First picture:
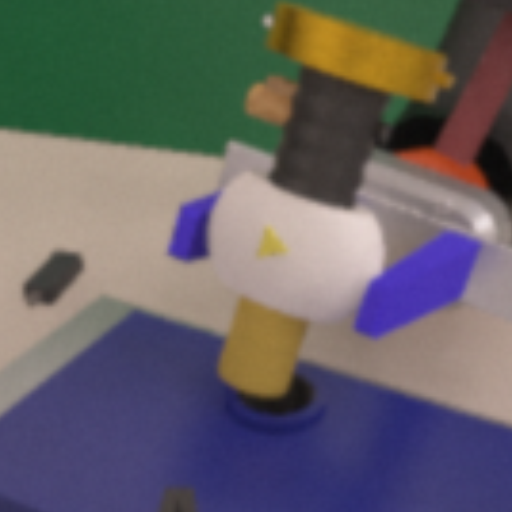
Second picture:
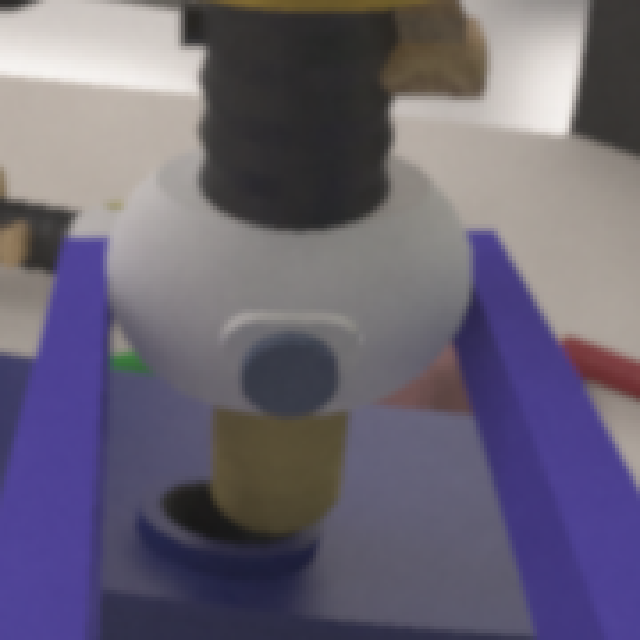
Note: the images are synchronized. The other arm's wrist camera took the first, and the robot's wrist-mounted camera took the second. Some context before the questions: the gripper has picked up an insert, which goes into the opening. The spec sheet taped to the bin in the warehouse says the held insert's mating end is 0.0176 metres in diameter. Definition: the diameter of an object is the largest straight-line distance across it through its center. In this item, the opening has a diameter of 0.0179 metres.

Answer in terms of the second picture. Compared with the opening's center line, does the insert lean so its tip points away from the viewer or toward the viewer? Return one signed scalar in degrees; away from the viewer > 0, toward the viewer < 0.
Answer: +20

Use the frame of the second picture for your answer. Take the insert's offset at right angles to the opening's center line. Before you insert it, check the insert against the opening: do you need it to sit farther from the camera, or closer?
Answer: Closer

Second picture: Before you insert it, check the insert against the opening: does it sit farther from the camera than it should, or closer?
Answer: Farther
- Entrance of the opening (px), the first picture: [276, 392]
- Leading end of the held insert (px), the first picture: [252, 380]
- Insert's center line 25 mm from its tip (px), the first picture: [282, 285]
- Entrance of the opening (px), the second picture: [231, 511]
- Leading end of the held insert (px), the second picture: [276, 488]
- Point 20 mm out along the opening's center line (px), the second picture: [255, 374]
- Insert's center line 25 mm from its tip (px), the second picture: [285, 343]
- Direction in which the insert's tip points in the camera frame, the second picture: [0.02, 0.89, 0.45]
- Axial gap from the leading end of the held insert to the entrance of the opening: 3.1 mm
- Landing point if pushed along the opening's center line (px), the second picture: [272, 508]
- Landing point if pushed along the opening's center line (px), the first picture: [251, 390]

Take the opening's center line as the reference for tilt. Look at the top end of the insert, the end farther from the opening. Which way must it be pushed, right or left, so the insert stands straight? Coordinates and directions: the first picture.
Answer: Left

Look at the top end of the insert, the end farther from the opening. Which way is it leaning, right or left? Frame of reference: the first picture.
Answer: Right
